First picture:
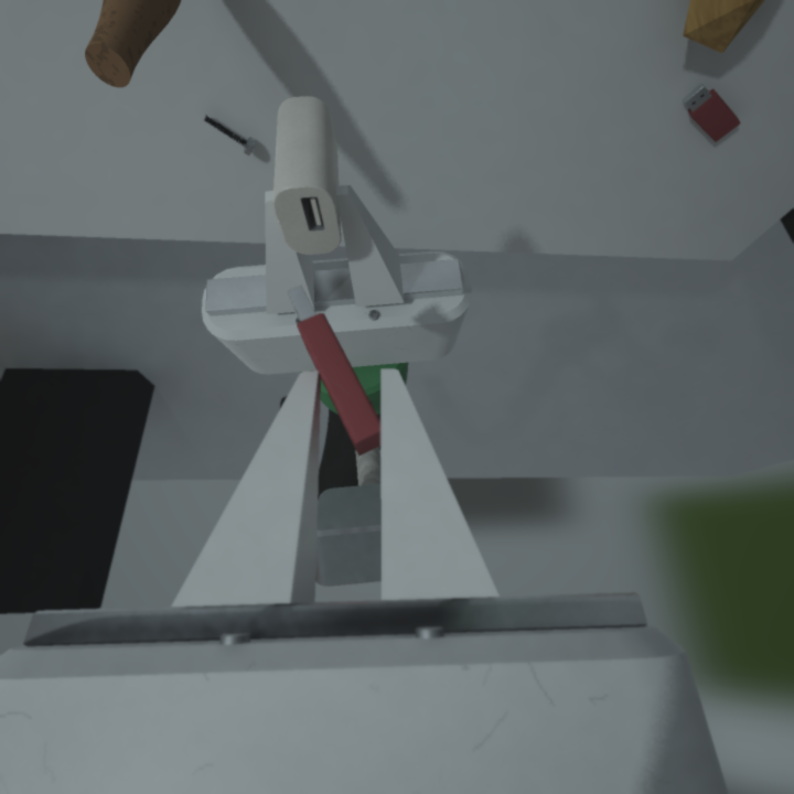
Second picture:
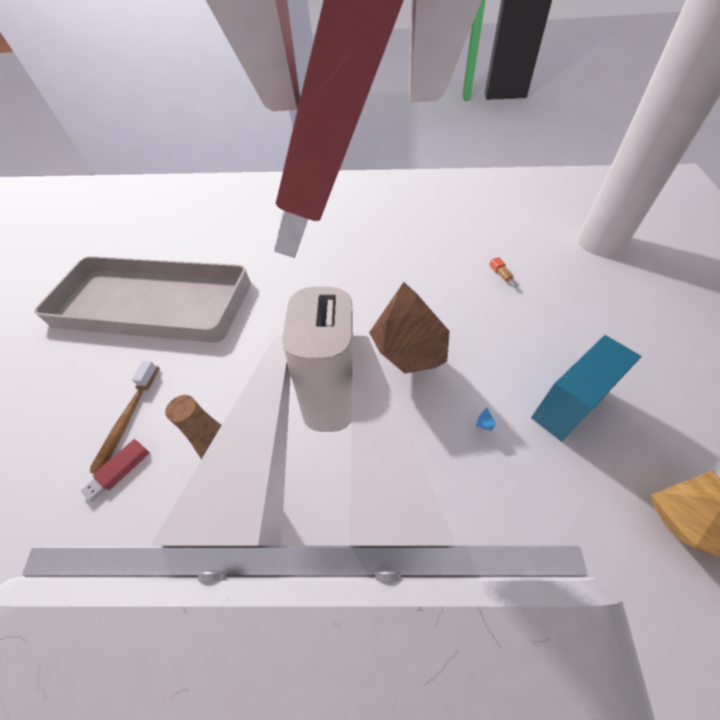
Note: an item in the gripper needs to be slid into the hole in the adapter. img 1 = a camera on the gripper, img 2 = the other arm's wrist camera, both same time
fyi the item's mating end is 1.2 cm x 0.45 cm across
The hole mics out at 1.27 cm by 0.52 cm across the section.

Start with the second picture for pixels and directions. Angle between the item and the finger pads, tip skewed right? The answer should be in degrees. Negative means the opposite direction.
-26
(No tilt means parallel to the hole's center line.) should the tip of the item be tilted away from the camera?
no
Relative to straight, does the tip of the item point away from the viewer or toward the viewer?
away
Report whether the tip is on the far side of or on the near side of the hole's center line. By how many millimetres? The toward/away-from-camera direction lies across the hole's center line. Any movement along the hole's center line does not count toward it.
Near side, 4.3 mm
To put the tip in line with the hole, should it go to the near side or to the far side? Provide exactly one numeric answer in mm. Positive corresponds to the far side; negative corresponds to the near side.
4.3
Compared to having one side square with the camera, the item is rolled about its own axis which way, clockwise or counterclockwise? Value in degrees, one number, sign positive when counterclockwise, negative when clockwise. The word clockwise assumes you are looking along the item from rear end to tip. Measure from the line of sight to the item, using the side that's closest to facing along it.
4
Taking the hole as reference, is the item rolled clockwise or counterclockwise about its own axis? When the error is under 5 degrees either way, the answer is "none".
none
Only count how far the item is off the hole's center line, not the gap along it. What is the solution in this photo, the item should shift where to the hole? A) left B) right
B
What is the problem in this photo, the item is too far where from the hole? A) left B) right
A
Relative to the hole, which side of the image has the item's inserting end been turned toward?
Left
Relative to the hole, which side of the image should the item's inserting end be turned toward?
Right
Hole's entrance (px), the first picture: (313, 214)
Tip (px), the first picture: (298, 299)
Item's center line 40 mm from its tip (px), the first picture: (356, 413)
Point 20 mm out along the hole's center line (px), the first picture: (313, 263)
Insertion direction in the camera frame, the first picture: [-0.09, -0.91, 0.41]
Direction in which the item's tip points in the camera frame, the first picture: [-0.46, -0.84, 0.28]
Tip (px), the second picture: (288, 236)
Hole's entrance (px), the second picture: (326, 310)
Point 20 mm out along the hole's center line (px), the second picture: (320, 251)
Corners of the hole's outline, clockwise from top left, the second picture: (318, 294), (336, 294), (334, 327), (315, 327)
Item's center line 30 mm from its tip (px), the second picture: (333, 85)
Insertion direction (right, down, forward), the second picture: [0.00, 0.59, 0.81]
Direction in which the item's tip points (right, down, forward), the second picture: [-0.38, 0.47, 0.80]
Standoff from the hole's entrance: 28.0 mm
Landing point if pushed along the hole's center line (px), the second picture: (304, 324)
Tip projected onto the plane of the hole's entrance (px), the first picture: (299, 229)
